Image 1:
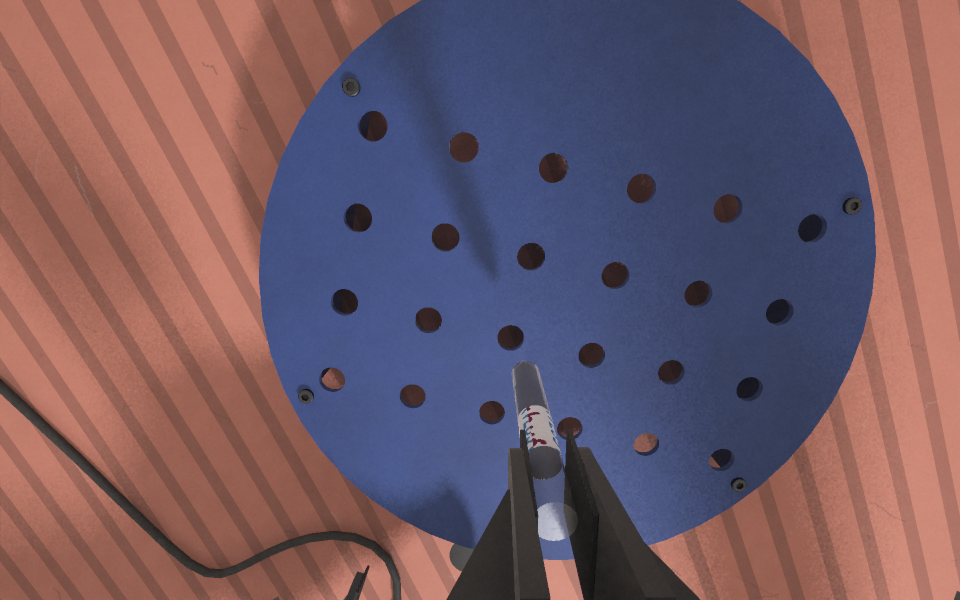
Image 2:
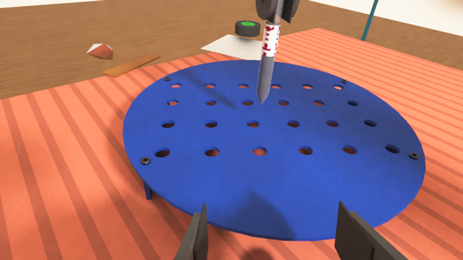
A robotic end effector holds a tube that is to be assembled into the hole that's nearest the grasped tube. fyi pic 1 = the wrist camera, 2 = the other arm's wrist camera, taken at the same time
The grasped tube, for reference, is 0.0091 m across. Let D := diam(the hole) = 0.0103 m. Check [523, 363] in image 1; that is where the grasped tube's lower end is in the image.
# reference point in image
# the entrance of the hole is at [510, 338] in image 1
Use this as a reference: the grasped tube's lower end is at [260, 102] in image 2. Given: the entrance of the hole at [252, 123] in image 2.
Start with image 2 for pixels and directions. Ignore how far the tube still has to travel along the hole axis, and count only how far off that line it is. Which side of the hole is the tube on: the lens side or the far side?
the lens side

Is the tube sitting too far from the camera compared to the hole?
No

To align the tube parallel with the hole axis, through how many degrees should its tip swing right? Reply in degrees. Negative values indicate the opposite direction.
1.0

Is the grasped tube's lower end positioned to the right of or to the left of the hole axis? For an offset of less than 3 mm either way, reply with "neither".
right

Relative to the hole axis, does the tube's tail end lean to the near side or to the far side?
near side

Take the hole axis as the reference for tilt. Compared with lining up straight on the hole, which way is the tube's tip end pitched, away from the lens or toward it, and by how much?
Away from the lens, 2.2°
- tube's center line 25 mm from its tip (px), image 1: [530, 398]
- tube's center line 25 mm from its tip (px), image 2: [265, 71]
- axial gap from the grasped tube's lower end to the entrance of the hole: 20 mm
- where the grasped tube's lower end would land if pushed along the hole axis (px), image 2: [257, 124]
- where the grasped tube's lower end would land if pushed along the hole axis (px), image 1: [519, 344]

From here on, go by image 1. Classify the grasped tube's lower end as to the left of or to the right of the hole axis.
right

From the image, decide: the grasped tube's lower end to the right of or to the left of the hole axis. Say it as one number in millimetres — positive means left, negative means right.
-3
